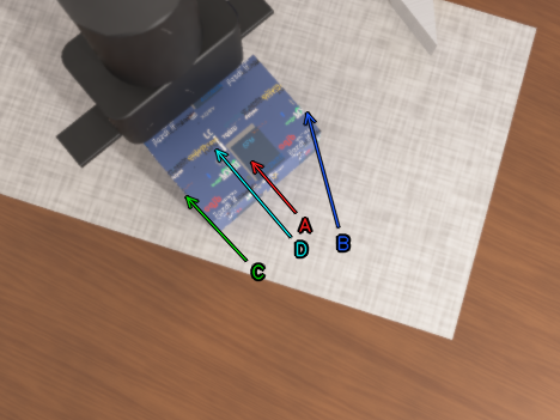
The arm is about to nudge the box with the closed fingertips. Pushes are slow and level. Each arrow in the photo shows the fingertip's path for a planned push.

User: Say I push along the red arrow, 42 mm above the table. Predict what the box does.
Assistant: It slides along with almost no turn.
